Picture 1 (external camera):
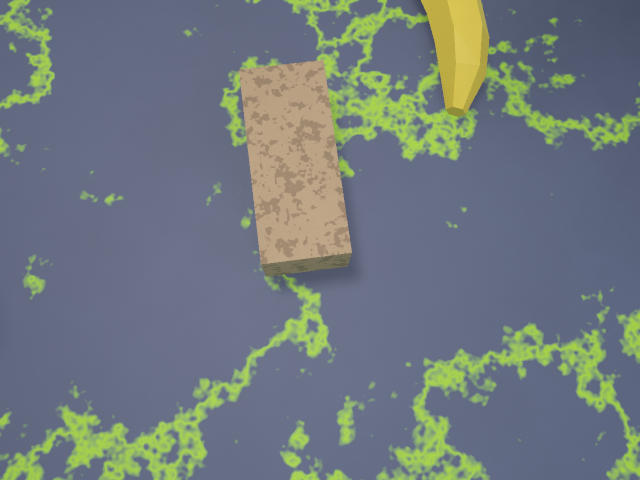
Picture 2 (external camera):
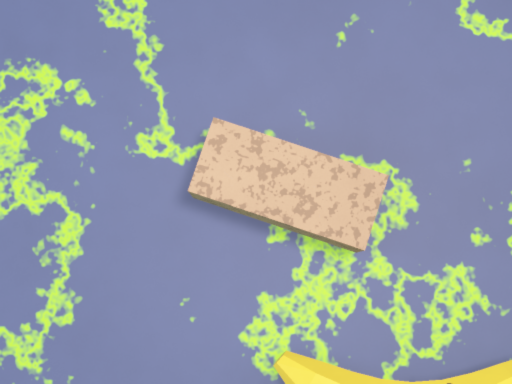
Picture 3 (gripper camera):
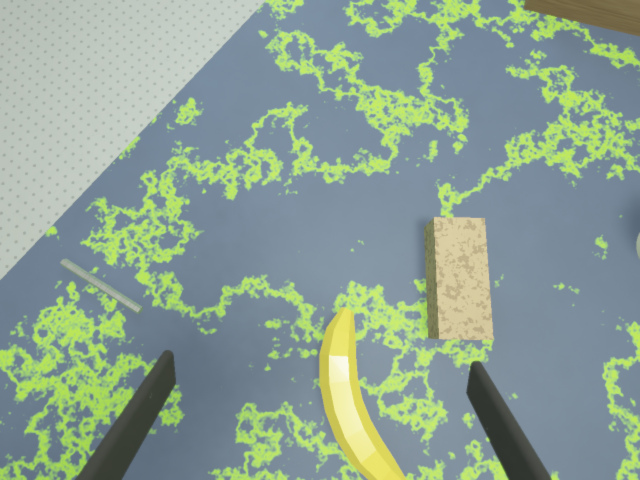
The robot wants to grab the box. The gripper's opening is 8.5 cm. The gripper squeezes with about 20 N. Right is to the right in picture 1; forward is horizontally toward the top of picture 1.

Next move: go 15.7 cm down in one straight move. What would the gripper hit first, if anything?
Nothing
